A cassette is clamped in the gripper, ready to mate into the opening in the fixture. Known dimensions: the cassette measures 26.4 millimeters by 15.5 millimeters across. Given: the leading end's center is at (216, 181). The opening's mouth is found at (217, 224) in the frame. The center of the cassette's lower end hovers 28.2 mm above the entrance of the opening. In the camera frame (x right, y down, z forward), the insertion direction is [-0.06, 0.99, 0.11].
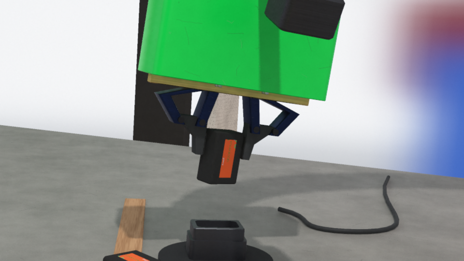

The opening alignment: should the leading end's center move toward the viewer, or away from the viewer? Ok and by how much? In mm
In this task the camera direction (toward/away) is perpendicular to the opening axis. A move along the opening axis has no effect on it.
Unclear from this view: probably between 12.0 mm toward and 1.0 mm toward. A closer look or another angle would help.

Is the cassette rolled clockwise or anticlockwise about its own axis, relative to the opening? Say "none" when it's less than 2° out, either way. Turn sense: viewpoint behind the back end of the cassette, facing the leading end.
anticlockwise

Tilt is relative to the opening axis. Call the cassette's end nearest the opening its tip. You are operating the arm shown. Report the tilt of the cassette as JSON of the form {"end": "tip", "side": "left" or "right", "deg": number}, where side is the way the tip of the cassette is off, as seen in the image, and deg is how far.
{"end": "tip", "side": "left", "deg": 6}

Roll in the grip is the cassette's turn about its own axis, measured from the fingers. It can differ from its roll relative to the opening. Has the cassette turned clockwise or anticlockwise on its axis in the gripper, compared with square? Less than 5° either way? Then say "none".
anticlockwise

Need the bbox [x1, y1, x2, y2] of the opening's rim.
[194, 220, 240, 227]

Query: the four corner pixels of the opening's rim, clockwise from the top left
(194, 220), (235, 221), (240, 227), (197, 227)

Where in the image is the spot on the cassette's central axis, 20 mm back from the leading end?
(220, 154)

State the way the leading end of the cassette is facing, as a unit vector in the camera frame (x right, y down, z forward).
[-0.16, 0.98, 0.10]

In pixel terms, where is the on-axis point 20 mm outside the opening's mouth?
(218, 195)

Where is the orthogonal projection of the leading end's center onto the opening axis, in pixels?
(219, 184)

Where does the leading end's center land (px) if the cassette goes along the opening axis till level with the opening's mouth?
(213, 220)

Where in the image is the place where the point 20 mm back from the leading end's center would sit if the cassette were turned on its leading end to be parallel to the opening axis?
(218, 153)
